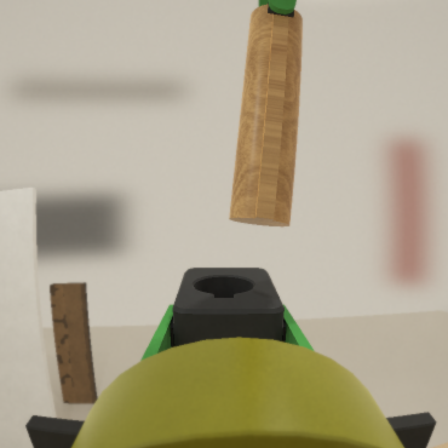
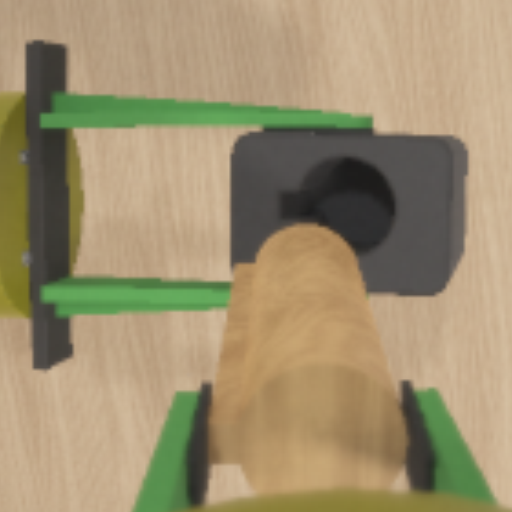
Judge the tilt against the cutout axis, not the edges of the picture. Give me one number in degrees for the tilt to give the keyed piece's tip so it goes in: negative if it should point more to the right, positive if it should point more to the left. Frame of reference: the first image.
-5°
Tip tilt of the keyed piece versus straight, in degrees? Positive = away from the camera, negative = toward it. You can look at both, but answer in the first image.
-13°
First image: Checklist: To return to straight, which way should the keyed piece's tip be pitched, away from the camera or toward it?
The tip should be pitched 13° away from the camera.
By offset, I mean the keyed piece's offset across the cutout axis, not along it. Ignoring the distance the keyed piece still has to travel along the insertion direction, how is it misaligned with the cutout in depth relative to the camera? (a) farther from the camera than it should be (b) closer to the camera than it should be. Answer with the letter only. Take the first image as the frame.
b
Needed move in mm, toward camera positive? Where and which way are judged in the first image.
-3.9 mm
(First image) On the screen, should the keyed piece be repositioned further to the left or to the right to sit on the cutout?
It should be repositioned further to the left.
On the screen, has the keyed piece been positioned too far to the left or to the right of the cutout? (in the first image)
It has been positioned too far to the right.
